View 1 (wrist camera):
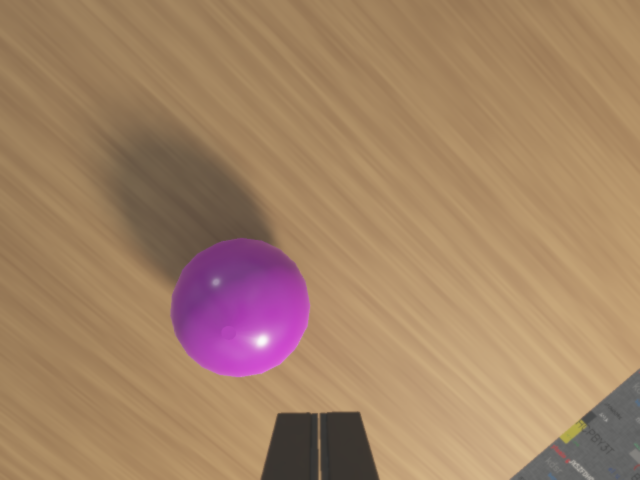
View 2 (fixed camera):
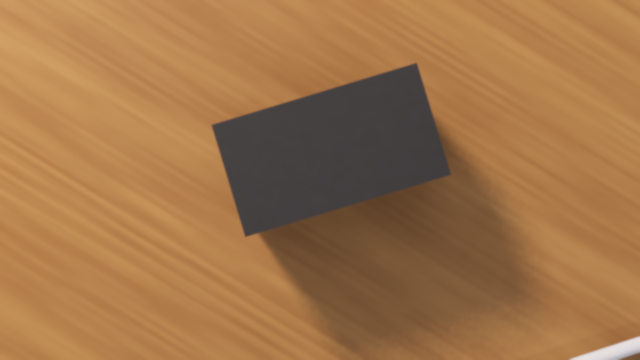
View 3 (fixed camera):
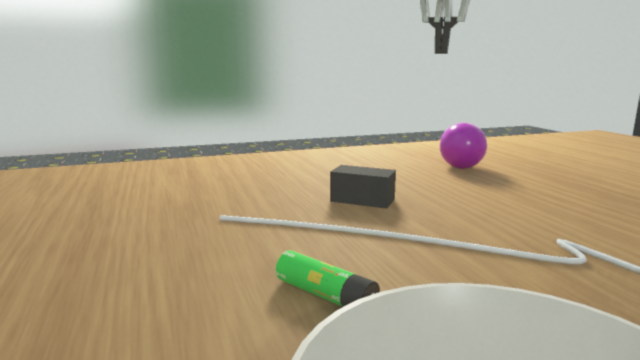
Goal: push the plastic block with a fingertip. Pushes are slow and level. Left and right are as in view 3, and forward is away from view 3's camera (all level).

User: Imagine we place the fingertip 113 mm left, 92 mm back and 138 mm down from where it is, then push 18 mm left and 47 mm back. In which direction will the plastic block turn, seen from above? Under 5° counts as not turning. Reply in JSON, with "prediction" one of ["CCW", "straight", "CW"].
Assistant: {"prediction": "CCW"}
